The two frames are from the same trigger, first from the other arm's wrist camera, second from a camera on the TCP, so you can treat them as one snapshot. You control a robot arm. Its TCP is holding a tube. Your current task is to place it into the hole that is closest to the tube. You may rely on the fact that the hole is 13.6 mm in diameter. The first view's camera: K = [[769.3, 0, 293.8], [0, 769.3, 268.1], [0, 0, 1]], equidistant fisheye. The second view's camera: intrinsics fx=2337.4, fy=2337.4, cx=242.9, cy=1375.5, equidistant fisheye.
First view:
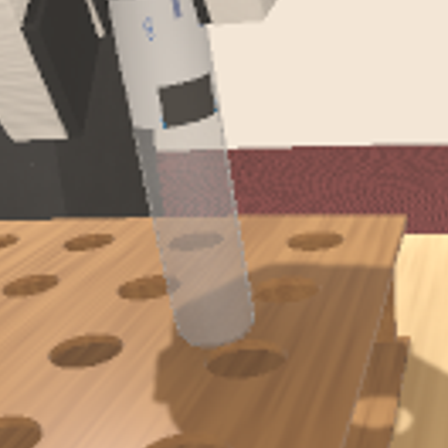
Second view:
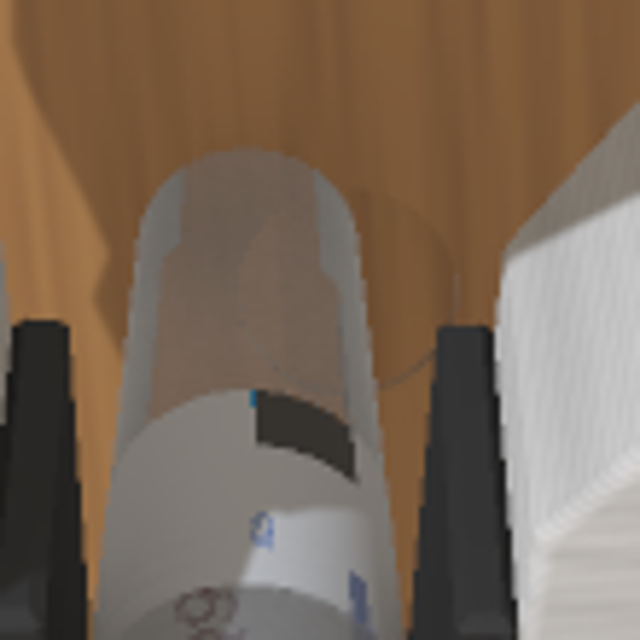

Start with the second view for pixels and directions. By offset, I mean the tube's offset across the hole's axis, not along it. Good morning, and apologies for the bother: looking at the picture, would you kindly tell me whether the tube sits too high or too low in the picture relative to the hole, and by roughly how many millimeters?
Too high, by 4 mm
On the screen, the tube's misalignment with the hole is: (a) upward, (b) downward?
(a) upward
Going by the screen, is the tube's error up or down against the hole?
The error is up on the screen.
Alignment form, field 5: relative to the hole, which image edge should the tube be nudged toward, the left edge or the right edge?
Right edge
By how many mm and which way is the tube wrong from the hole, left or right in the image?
6 mm left
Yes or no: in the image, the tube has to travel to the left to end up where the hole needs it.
No
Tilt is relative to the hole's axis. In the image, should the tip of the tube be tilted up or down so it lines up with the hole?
down
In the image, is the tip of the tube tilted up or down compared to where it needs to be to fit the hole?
up
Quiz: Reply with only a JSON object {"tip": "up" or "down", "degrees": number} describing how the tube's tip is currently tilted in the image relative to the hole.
{"tip": "up", "degrees": 9}
